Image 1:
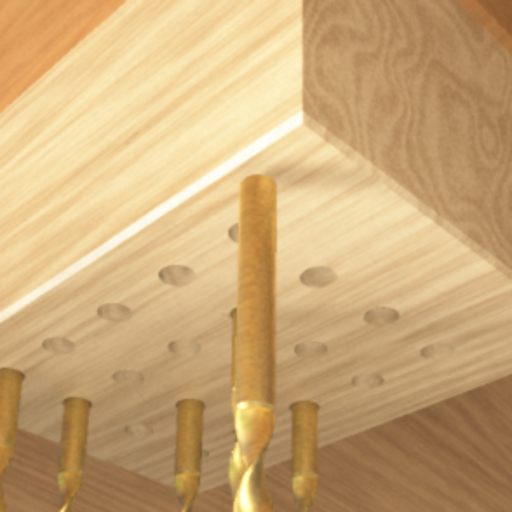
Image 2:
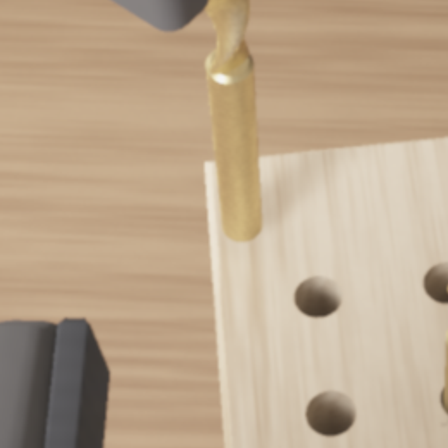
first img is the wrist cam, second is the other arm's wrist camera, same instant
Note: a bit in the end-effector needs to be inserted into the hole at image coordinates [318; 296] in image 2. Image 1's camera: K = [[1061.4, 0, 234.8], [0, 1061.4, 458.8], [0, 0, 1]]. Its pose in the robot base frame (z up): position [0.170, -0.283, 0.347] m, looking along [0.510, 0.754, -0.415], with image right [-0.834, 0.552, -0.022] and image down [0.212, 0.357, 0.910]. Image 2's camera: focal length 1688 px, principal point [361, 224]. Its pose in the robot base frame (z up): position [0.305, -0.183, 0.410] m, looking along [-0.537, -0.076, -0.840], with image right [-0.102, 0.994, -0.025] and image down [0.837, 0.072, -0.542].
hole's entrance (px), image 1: [248, 233]
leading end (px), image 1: [258, 183]
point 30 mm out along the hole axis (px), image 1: [243, 471]
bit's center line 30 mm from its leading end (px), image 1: [254, 445]
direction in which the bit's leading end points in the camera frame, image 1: [0.02, -0.93, 0.36]
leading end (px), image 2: [242, 226]
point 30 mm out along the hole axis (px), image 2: [300, 105]
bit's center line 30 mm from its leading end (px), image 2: [227, 36]
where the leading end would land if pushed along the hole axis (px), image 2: [243, 232]
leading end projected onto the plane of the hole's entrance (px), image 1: [258, 174]
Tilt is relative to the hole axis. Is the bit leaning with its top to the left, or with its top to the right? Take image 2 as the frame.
Top to the right
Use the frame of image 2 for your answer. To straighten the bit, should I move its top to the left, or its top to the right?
Top to the left
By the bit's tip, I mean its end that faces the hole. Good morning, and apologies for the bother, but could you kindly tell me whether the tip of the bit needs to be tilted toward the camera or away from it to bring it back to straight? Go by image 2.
Toward
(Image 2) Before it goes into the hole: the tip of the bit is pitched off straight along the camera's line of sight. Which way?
Away from the lens
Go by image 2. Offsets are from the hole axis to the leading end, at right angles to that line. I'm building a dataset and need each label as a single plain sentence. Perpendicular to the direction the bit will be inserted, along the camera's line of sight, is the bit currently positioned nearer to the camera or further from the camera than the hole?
It is positioned further from the camera.
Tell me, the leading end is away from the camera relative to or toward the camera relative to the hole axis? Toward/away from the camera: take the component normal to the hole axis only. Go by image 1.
toward
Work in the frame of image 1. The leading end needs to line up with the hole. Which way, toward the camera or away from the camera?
away
